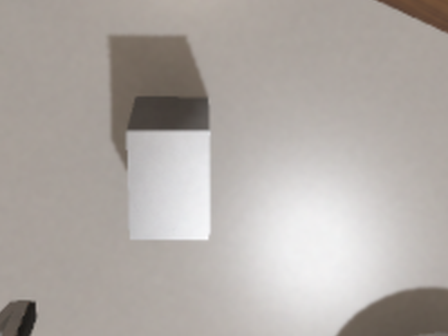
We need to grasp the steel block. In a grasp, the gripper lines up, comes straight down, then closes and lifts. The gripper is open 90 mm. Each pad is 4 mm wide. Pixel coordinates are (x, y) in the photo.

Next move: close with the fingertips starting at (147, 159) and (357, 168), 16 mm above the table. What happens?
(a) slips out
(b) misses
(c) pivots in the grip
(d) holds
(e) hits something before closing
e
